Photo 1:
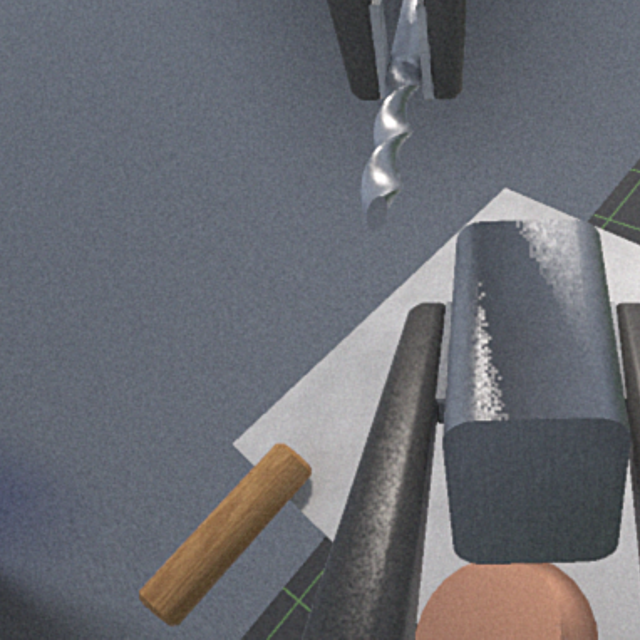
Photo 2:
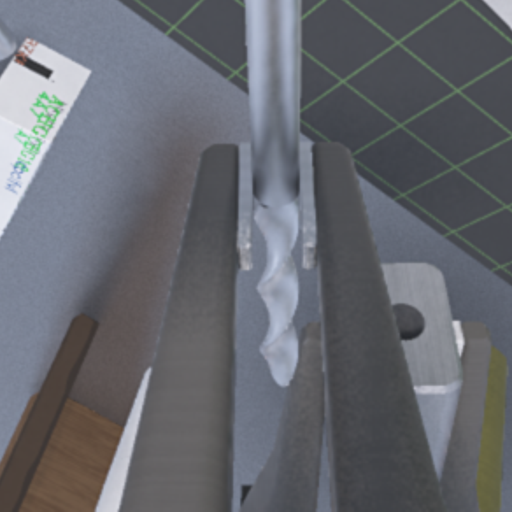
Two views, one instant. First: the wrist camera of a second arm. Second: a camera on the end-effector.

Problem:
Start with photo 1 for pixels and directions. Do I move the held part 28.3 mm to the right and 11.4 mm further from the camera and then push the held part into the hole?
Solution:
Yes. It's already straight, so go ahead.
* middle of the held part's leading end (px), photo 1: (376, 213)
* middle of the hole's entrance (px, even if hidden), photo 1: (535, 290)
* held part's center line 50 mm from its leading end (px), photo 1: (403, 75)
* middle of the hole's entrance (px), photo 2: (403, 321)
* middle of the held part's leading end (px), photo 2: (279, 370)
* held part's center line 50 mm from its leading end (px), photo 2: (276, 197)
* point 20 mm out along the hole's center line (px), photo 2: (411, 261)
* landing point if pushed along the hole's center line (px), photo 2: (279, 383)
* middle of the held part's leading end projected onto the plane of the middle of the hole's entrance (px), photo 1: (373, 229)
